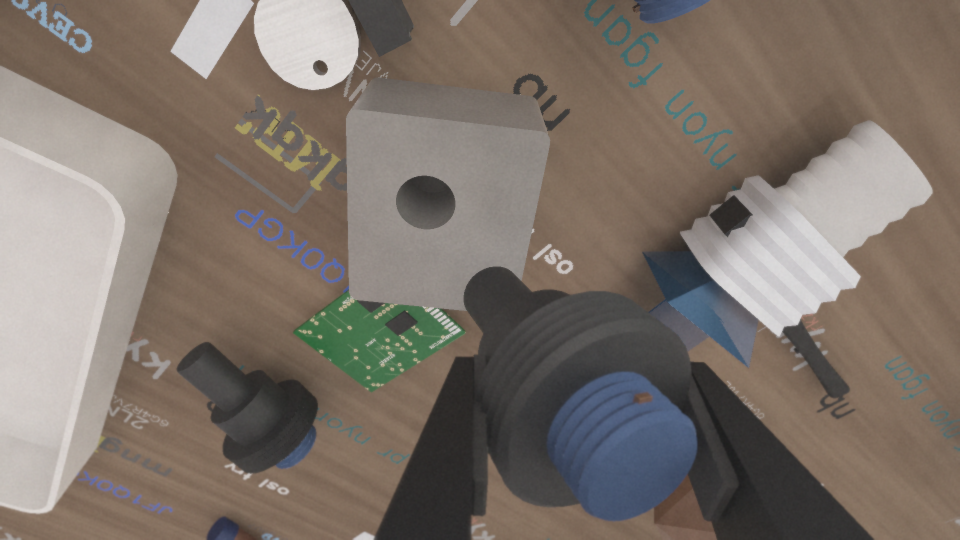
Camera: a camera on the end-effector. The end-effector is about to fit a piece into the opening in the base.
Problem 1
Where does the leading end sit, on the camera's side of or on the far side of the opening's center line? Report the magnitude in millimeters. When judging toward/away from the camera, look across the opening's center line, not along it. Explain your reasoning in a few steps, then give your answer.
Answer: Leading end at [490, 292], opening at [425, 203]
Gap along the axis ≈ 22.1 mm
Pushed straight in, it lands at [488, 243]
Its miss has a component of 35.5 px away from the camera
Scale that way ≈ 3.37 px/mm
Offset = 35.5 / 3.37 = 10.5 mm
=> Far side, 10.5 mm
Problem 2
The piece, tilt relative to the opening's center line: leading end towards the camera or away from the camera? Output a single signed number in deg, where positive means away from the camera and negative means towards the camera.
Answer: 9
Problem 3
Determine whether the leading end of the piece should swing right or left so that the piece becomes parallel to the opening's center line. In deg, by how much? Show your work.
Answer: Leading end at [490, 292]
50 mm back along its center line: [618, 443]
If it were straight, that would be at [496, 489]
The difference has a component of 117.1 px right
At about 6.62 px/mm, that's 117.1 / 6.62 = 17.7 mm
Its back end leans asin(17.7 / 50) = 21° that way, so its leading end points left
=> Right, 21°
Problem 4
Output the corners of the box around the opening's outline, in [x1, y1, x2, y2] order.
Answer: [396, 175, 455, 229]
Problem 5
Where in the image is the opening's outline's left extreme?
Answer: [395, 201]
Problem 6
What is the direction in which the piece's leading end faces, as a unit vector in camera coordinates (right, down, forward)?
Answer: [-0.35, -0.41, 0.84]
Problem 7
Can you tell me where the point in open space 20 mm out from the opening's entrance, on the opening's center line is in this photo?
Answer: [418, 243]
